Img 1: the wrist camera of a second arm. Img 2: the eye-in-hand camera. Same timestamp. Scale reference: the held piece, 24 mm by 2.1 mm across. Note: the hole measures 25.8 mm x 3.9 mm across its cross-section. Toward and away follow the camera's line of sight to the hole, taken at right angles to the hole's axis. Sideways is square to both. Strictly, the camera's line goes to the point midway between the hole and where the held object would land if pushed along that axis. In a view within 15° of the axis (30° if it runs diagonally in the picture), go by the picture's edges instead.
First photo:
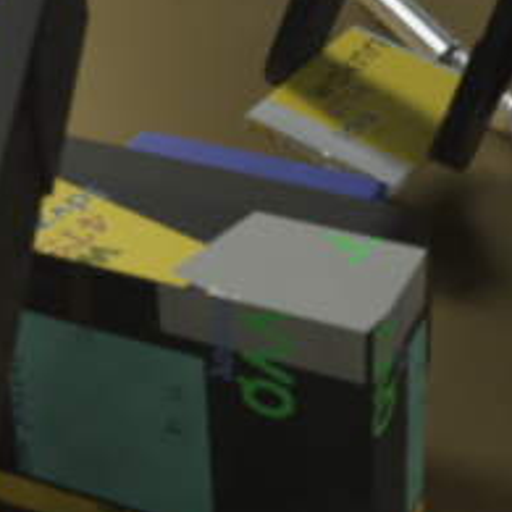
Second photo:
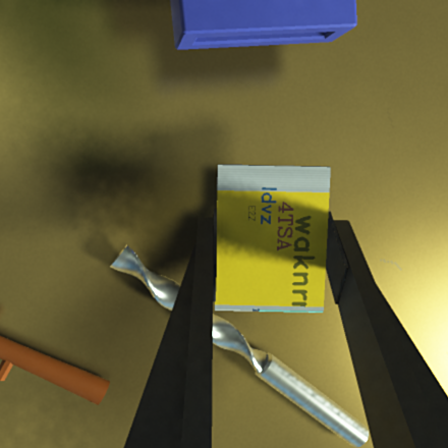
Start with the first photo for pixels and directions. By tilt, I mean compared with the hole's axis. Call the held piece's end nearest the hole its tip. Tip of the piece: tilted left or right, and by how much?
Left by 5°
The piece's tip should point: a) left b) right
b
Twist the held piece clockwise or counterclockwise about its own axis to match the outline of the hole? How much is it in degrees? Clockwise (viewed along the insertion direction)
11° clockwise
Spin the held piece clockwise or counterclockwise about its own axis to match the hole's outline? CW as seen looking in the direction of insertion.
Clockwise
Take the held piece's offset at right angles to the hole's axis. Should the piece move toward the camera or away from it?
toward
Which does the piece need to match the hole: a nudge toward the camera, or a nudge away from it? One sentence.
It needs a nudge toward the camera.
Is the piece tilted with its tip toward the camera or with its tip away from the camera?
It's tilted 5° with its tip away from the camera.
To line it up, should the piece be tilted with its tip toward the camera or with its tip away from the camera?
Tilt it 5° with its tip toward the camera.
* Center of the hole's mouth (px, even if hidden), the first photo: (262, 191)
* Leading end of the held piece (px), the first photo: (317, 156)
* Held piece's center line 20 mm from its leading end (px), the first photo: (384, 93)
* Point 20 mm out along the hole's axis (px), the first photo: (326, 116)
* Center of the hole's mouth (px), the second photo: (264, 38)
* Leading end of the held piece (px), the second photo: (273, 165)
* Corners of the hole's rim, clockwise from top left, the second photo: (198, 38), (332, 32), (323, 38), (195, 44)
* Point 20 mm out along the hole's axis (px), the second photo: (272, 146)
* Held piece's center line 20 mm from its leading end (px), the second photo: (270, 257)
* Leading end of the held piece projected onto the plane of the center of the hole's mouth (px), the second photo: (265, 50)
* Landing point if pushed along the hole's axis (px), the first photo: (242, 247)
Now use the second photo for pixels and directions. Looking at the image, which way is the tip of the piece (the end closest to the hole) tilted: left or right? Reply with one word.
right
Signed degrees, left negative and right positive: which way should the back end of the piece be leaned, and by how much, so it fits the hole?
+6°
